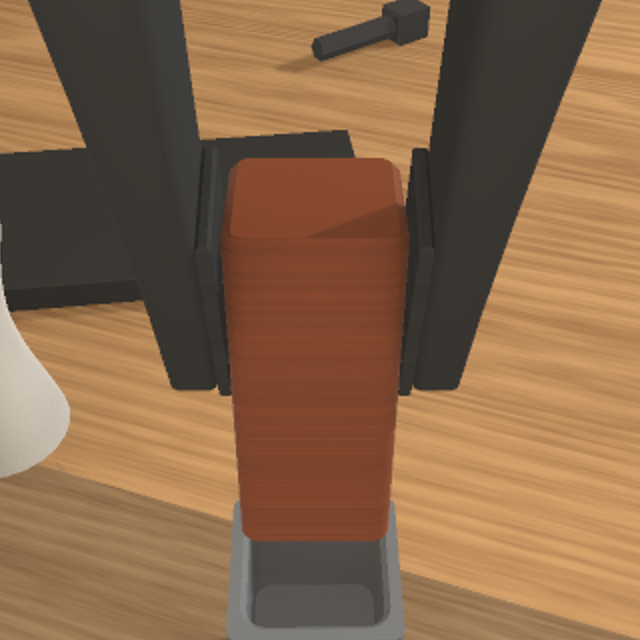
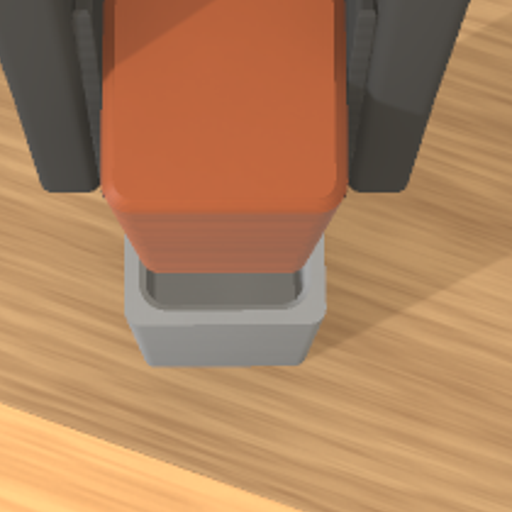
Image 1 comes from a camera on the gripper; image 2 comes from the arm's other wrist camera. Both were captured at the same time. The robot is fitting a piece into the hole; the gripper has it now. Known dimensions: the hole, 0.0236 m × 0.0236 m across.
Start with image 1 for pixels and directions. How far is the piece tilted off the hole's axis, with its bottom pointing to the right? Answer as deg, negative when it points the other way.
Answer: 0.0

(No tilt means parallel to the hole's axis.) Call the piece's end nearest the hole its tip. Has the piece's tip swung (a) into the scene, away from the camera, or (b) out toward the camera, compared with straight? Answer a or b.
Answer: b

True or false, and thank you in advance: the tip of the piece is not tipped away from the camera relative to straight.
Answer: True

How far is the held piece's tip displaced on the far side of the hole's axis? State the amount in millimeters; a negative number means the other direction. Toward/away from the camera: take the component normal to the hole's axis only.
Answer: 0.2

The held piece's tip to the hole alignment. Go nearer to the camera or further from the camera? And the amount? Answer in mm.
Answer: nearer, 0.2 mm

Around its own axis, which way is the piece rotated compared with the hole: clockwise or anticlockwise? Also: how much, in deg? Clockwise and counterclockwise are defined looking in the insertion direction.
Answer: clockwise, 0.5°

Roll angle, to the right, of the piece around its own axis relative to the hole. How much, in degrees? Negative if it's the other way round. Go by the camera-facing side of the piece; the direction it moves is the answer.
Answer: -0.5

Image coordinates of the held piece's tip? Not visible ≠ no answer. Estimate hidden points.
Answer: (315, 492)

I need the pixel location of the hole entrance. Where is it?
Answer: (314, 564)

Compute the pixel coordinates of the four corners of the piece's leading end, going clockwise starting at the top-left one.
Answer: (255, 449), (374, 449), (380, 540), (249, 540)

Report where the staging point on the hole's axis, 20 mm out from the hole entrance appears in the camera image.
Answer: (314, 495)

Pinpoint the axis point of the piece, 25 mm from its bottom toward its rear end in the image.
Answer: (314, 372)

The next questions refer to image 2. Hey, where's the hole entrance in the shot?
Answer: (224, 226)

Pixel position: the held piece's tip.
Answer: (224, 190)

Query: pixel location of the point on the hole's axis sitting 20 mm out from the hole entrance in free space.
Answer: (224, 189)

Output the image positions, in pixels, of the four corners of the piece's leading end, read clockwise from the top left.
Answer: (149, 117), (298, 117), (299, 265), (148, 265)

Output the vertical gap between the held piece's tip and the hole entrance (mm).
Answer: 20.4 mm

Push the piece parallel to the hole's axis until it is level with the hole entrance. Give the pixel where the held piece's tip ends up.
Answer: (224, 227)

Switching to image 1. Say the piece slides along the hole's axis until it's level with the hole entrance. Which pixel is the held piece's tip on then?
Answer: (314, 563)

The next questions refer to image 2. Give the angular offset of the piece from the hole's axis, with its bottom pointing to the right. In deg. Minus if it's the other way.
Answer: 0.0
